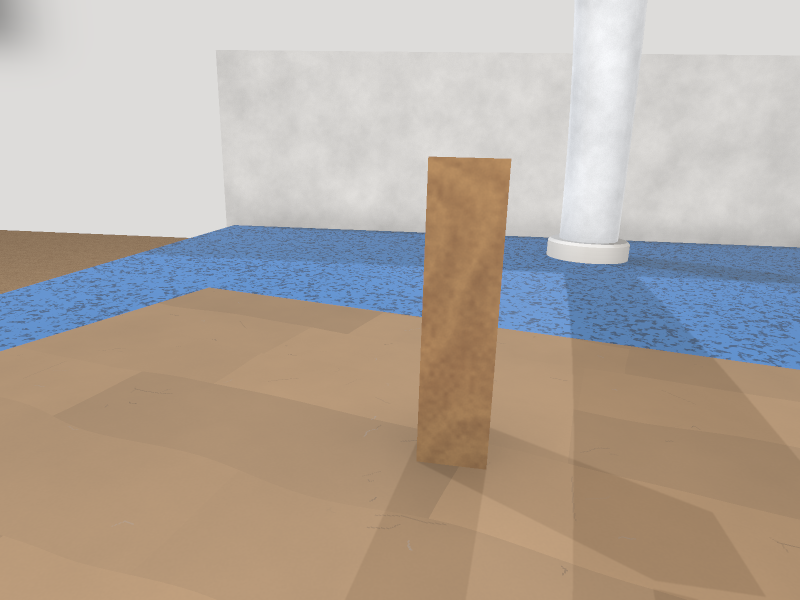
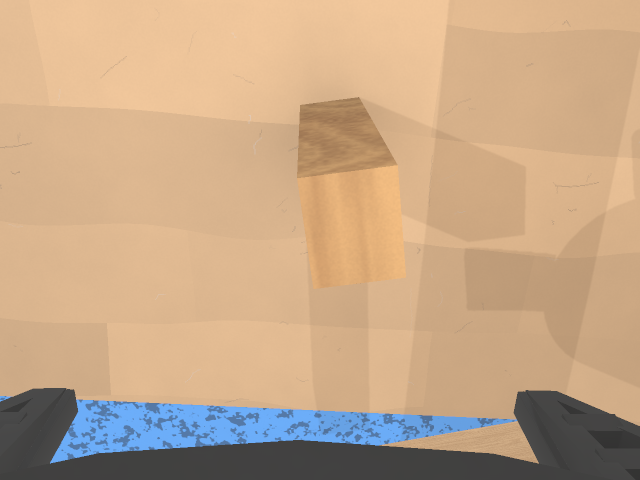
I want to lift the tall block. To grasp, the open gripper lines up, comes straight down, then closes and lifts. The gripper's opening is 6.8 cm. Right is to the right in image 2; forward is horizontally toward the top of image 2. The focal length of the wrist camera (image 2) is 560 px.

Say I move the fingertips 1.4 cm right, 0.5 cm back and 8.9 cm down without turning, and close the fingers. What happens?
It's held firmly, and lifts cleanly.
